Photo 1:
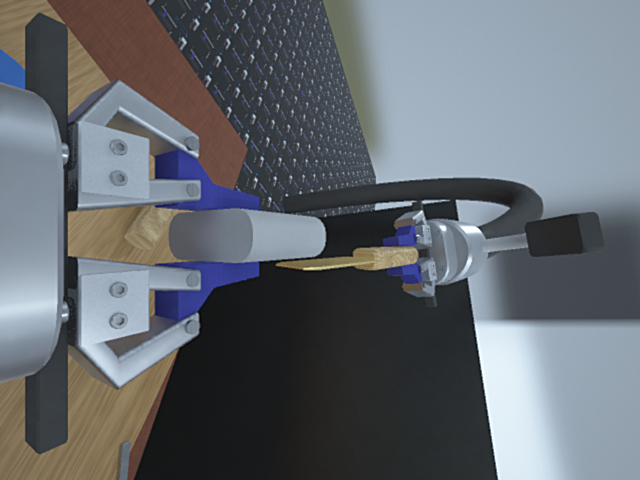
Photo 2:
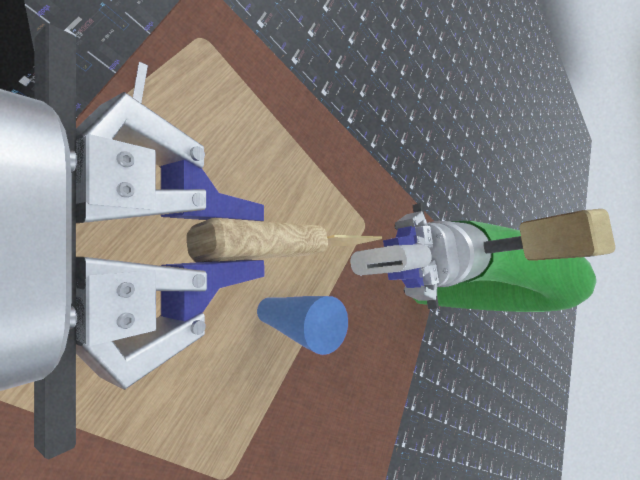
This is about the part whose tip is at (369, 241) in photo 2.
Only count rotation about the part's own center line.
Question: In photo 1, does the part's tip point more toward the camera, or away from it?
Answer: toward

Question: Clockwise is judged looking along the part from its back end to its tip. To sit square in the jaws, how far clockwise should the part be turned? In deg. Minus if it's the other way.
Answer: 11

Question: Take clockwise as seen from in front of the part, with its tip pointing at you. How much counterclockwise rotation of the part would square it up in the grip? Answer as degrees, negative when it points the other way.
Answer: 11

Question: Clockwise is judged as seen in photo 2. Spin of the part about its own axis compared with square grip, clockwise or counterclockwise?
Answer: counterclockwise

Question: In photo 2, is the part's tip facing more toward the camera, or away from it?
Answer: away
